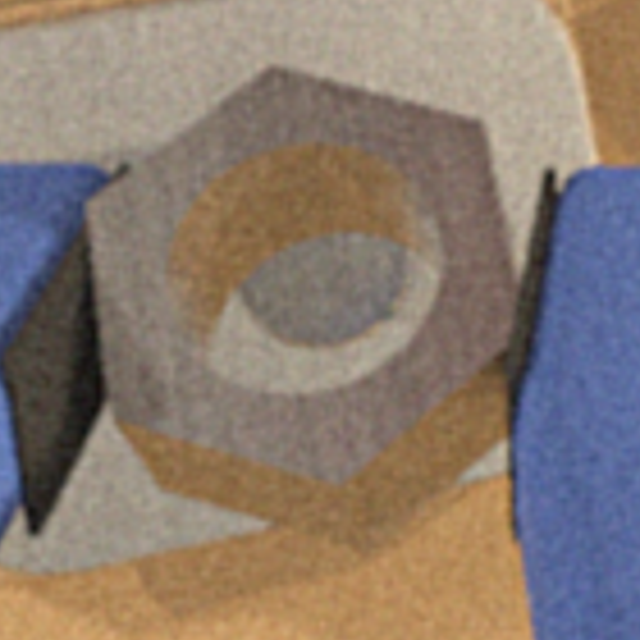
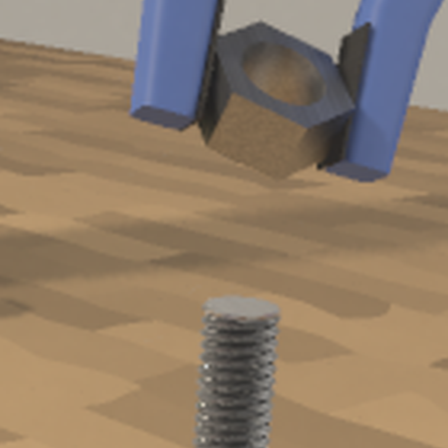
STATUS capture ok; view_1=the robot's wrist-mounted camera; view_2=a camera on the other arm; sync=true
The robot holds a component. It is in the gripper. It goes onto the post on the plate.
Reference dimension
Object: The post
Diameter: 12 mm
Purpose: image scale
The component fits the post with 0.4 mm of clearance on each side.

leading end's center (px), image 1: (338, 348)
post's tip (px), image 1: (321, 257)
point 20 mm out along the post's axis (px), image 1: (338, 305)
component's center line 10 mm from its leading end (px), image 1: (304, 266)
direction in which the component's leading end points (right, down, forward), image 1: [0.01, 0.47, 0.88]
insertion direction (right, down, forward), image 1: [-0.22, -0.08, 0.97]
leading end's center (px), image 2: (255, 127)
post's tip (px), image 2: (242, 305)
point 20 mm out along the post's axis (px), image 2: (252, 170)
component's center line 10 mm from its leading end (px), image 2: (283, 74)
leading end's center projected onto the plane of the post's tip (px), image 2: (241, 303)
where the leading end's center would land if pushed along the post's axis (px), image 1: (316, 278)
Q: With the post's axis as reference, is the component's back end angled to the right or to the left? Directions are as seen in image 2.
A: right
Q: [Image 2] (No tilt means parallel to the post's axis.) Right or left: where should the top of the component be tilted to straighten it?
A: left
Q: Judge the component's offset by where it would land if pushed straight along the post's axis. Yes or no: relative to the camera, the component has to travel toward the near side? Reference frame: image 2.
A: Yes
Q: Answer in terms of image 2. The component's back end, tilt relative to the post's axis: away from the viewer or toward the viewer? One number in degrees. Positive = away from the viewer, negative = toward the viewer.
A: -29
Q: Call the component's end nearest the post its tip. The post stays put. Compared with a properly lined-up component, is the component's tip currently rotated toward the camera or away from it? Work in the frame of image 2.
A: The tip is rotated 29° away from the camera.
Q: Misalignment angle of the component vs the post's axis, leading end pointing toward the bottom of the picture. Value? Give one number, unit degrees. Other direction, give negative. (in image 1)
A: 32
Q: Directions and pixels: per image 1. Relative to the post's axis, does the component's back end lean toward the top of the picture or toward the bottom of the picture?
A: up
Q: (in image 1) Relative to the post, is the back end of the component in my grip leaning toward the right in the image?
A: No
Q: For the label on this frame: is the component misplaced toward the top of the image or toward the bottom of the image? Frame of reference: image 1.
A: Bottom
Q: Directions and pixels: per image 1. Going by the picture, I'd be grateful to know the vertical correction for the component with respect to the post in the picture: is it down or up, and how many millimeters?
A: Up, 1.3 mm
